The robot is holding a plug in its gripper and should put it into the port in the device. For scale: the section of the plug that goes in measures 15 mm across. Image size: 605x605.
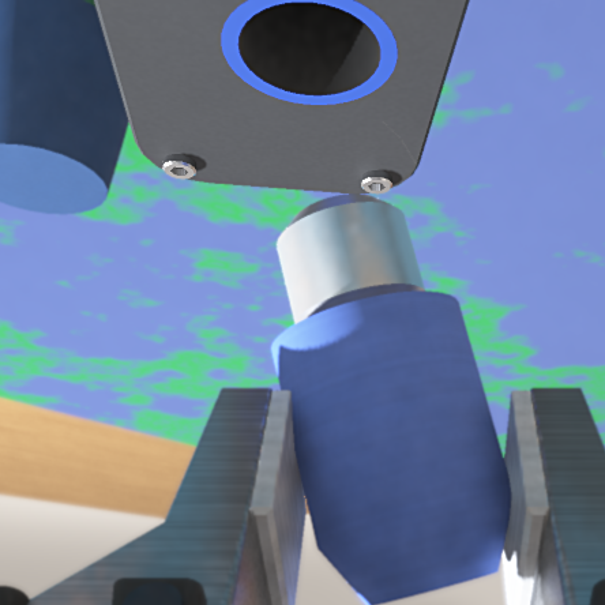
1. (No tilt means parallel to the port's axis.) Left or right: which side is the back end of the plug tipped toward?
Right
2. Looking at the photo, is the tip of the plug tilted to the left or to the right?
To the left.
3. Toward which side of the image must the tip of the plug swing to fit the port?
Right
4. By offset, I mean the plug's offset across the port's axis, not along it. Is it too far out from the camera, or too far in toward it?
Too far out from the camera, 8 mm.
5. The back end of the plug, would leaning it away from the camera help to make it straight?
No
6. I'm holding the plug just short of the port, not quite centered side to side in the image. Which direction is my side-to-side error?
Rightward.
